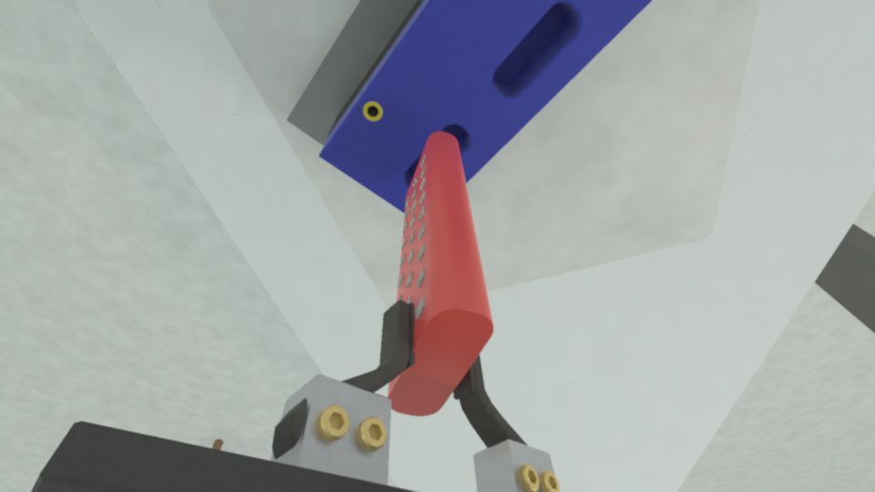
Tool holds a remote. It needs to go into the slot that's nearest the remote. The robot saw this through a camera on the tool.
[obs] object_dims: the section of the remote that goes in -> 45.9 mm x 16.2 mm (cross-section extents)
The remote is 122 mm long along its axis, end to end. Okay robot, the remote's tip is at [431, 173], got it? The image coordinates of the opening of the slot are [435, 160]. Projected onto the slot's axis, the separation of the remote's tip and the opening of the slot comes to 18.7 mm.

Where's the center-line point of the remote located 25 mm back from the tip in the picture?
[431, 195]

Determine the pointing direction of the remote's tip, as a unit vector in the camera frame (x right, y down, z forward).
[-0.02, -0.58, 0.81]

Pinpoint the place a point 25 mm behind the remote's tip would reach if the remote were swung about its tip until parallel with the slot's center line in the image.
[432, 197]

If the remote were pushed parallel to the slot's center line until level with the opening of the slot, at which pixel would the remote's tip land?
[430, 157]

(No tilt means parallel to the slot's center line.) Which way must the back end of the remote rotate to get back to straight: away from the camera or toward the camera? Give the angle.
Away from the camera, 3°

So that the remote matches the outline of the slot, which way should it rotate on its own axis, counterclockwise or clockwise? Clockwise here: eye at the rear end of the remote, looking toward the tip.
Clockwise

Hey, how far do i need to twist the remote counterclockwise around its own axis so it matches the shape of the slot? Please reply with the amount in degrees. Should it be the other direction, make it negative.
-20

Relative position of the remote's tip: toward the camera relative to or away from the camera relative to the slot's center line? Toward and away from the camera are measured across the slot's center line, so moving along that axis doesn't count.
Toward

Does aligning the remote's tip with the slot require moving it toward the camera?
No

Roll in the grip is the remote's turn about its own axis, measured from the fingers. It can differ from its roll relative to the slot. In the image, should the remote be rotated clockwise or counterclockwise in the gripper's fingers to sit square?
clockwise

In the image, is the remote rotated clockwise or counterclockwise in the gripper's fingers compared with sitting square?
counterclockwise
